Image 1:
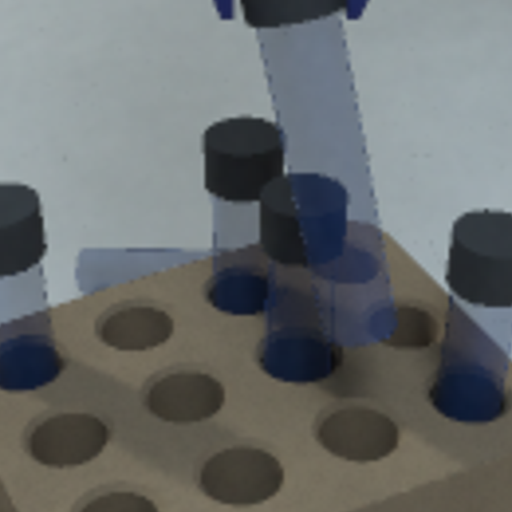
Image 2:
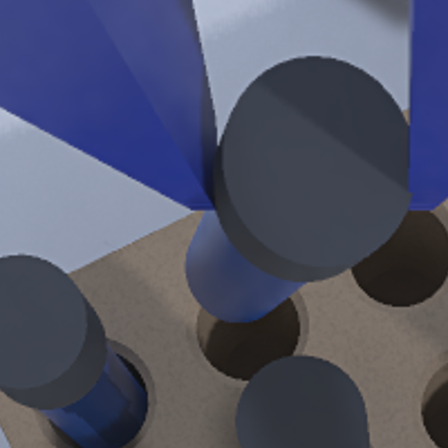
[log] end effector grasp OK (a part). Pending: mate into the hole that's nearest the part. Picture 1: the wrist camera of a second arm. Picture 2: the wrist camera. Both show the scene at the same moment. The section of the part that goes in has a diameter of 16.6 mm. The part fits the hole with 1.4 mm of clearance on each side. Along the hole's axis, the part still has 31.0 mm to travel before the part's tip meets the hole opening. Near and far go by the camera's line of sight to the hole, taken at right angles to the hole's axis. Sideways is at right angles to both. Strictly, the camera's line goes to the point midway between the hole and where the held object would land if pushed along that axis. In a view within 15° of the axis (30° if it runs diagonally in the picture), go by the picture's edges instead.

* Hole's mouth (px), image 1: [359, 428]
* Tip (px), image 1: [361, 331]
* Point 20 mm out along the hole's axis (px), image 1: [365, 367]
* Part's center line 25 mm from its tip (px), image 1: [341, 232]
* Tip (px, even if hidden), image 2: [235, 270]
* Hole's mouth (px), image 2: [247, 325]
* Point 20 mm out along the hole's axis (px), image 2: [234, 291]
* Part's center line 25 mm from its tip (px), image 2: [252, 249]
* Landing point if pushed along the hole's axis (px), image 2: [255, 325]
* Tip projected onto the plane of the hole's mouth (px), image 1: [353, 428]
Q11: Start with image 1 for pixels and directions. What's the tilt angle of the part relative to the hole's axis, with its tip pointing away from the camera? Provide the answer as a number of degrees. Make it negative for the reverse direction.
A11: -10
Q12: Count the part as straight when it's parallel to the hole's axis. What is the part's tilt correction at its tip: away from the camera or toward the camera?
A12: The tip needs 10° away from the camera.
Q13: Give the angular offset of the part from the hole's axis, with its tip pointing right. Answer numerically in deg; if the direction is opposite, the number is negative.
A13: 14
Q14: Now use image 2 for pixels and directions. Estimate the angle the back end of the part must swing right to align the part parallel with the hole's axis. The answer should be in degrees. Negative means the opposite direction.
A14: -7
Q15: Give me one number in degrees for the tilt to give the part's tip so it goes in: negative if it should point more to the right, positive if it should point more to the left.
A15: -7°
